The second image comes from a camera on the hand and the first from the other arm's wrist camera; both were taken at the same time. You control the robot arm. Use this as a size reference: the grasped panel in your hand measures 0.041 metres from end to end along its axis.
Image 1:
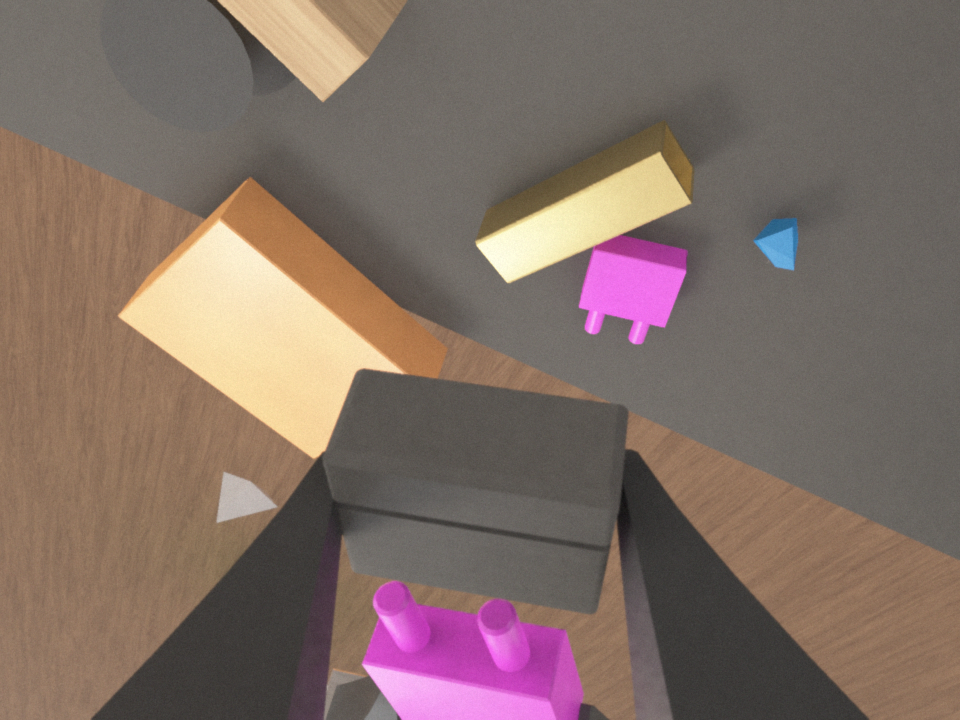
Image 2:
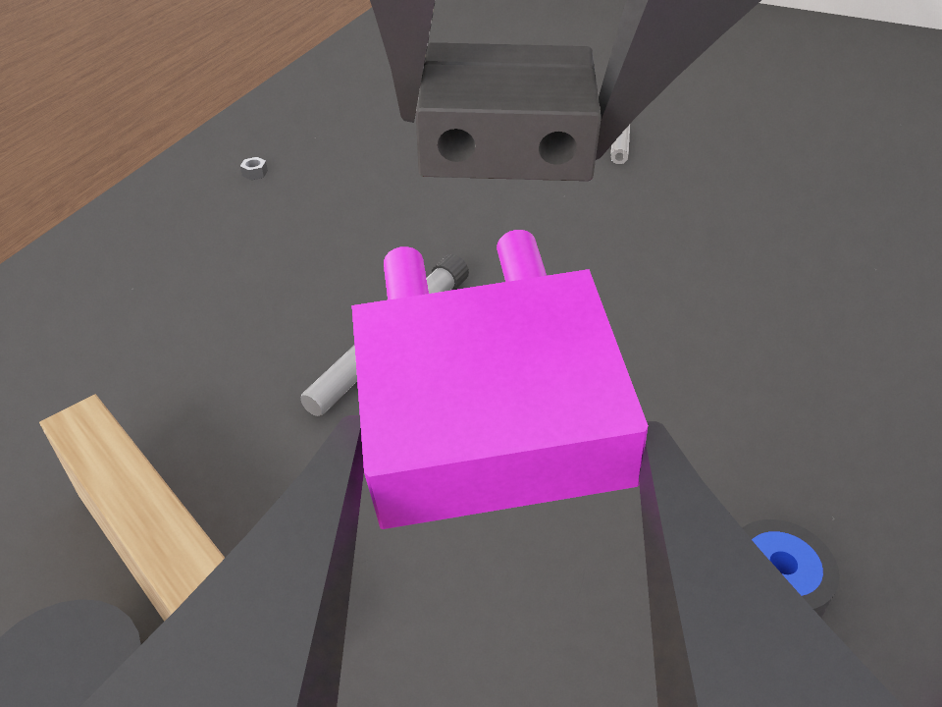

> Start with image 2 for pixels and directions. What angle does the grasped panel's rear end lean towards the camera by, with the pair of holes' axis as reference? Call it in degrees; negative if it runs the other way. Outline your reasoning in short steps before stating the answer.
If it were straight, the grasped panel would be seen about 39° from end-on
It's seen about 40° from end-on
Its rear end leans 40 - 39 = 1° further from the camera, so its leading end points nearer to the camera
Answer: -1
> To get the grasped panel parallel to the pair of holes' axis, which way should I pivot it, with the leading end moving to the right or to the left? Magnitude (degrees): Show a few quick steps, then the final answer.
Leading end at [459, 251]
30 mm back along its center line: [494, 409]
If it were straight, that would be at [447, 409]
The difference has a component of 46.4 px to the right
At about 8.32 px/mm, that's 46.4 / 8.32 = 5.6 mm
Its rear end leans asin(5.6 / 30) = 11° that way, so its leading end points to the left
Answer: 11 deg right
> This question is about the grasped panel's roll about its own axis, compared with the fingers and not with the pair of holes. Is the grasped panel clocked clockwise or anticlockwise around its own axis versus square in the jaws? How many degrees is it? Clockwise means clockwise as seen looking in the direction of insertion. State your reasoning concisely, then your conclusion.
Across its leading end, its midline runs from [384, 262] to [533, 239]
Square in the fingers, that would run from [383, 259] to [533, 242]
So it's rolled about 3° anticlockwise
Answer: 3 deg anticlockwise
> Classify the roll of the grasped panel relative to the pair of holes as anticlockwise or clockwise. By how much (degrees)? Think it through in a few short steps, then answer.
Across its leading end, its midline runs from [384, 262] to [533, 239]
Matched to the pair of holes, that would run from [383, 258] to [533, 244]
So it's rolled about 4° anticlockwise
Answer: 4 deg anticlockwise
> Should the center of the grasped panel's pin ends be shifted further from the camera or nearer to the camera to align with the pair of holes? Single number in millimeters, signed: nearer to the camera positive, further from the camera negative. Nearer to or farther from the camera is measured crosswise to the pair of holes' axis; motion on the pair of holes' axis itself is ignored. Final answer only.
2.6
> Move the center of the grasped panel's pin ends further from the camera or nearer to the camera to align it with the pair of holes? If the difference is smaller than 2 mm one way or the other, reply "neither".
Nearer
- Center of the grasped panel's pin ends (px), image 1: [442, 605]
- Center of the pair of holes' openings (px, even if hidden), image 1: [481, 546]
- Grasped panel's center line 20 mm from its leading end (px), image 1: [470, 662]
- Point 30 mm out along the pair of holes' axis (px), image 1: [483, 647]
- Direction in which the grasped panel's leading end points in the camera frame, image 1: [-0.20, -0.67, -0.72]
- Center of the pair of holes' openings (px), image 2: [506, 146]
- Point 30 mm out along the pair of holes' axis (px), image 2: [505, 266]
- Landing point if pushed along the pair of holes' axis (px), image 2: [466, 159]
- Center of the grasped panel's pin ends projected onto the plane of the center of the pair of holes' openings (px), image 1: [433, 519]
